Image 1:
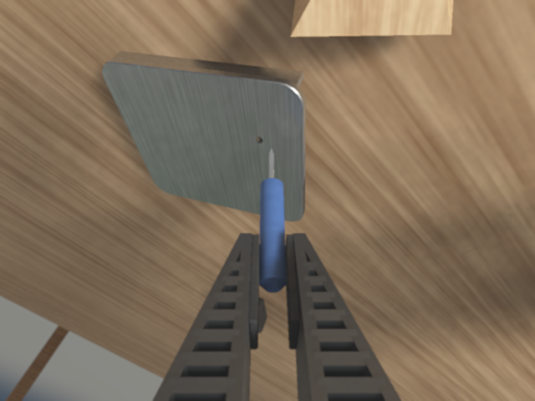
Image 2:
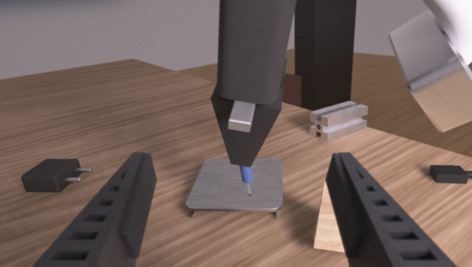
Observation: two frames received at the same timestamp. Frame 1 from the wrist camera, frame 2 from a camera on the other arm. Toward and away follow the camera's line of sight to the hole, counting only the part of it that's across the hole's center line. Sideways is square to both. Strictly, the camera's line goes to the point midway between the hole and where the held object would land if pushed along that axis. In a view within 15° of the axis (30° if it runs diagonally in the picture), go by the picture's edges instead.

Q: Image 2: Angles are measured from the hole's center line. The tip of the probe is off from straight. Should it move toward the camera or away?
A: toward
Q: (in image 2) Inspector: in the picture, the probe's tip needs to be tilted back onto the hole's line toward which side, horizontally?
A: Left
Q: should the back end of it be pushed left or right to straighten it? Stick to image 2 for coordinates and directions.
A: right
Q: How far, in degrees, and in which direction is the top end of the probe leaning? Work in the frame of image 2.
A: 4° to the left
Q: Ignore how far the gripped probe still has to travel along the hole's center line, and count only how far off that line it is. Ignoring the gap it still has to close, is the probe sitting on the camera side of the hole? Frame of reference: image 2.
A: Yes
